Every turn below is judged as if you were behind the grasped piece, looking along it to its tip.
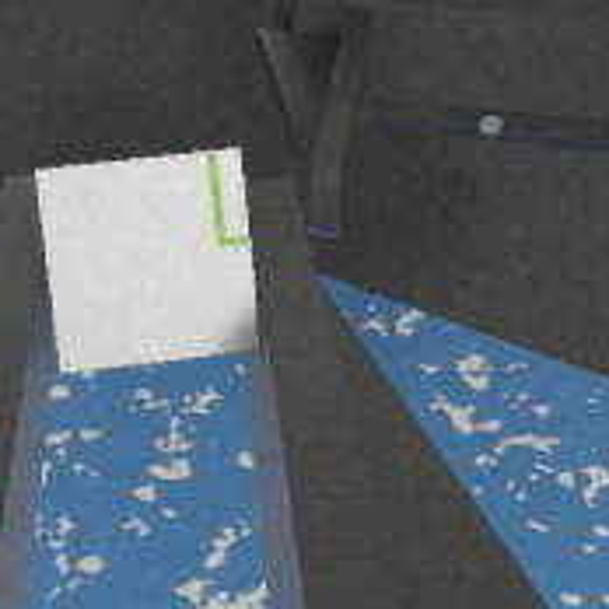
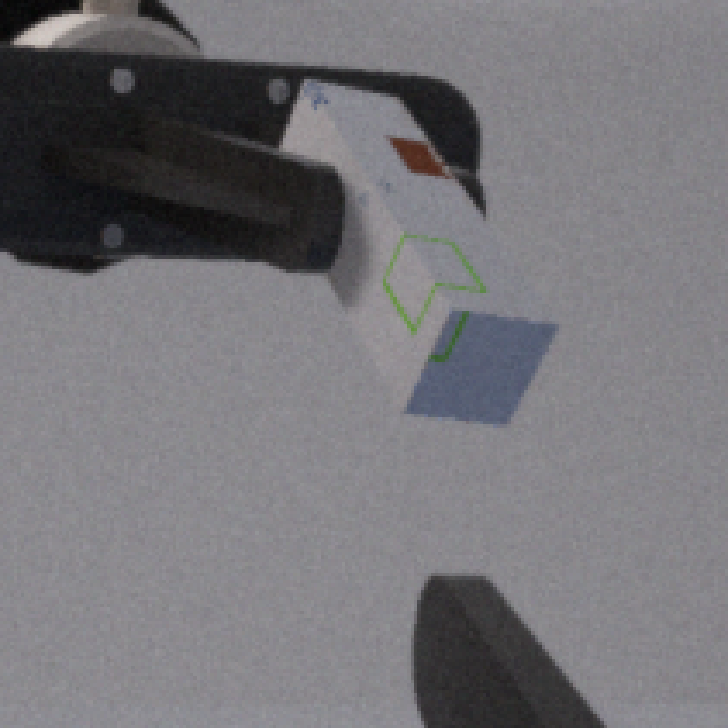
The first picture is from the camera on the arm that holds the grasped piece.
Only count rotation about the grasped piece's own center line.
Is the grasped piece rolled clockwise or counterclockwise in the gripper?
counterclockwise
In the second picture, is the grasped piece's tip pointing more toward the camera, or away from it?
toward
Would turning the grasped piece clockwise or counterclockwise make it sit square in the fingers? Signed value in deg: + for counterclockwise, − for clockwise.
-6.9
